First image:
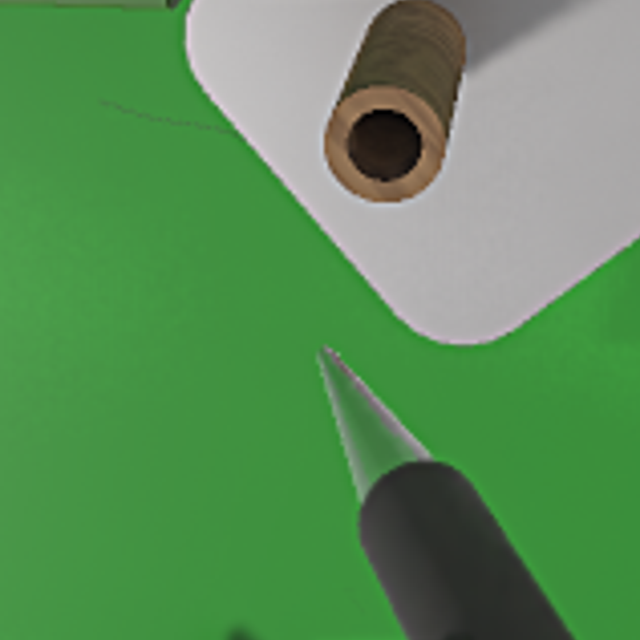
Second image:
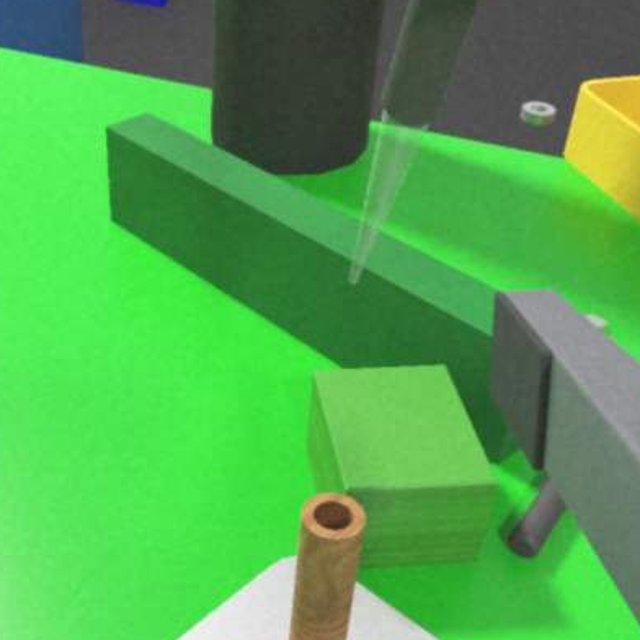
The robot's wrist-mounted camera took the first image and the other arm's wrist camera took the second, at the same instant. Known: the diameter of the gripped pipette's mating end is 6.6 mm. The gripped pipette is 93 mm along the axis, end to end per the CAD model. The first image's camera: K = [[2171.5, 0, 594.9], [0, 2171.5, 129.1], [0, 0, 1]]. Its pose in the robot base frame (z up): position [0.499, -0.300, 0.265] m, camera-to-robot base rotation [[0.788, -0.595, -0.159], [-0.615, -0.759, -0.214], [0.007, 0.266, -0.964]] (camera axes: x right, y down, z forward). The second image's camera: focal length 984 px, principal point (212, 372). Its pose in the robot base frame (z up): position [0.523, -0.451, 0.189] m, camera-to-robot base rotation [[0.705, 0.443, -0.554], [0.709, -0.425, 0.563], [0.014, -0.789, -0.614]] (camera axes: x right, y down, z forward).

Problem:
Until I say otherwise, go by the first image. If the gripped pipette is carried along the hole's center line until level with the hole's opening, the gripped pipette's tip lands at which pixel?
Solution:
(384, 161)
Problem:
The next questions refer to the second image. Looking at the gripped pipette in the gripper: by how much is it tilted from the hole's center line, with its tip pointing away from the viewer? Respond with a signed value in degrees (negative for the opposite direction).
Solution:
15
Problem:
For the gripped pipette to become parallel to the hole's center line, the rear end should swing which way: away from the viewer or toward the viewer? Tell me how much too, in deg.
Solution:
15° away
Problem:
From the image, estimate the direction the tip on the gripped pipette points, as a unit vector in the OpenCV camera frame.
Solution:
[-0.10, 0.59, 0.80]
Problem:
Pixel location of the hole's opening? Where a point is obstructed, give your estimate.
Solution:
(333, 515)
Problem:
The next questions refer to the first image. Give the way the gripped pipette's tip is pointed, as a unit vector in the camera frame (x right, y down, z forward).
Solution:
[-0.29, -0.20, 0.94]
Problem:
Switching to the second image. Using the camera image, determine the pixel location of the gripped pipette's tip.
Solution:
(352, 281)
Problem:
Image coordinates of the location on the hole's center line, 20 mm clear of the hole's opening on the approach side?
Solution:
(342, 440)
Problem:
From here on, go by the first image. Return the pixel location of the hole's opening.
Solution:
(384, 145)
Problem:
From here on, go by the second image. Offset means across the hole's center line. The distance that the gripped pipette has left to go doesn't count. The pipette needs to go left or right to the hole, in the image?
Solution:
Right
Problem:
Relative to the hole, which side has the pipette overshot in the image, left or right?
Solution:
Left
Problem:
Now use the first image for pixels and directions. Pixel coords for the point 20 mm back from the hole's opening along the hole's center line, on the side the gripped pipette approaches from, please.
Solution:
(366, 202)
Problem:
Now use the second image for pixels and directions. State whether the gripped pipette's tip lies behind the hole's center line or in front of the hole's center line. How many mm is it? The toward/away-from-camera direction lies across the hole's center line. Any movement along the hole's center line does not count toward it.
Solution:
0.5 mm in front
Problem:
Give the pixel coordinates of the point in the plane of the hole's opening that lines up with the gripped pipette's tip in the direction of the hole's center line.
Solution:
(324, 516)
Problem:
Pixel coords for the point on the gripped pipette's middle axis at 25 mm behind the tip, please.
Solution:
(390, 166)
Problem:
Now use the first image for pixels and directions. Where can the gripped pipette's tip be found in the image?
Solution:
(325, 354)
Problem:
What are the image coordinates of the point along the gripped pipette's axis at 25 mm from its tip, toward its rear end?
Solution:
(386, 461)
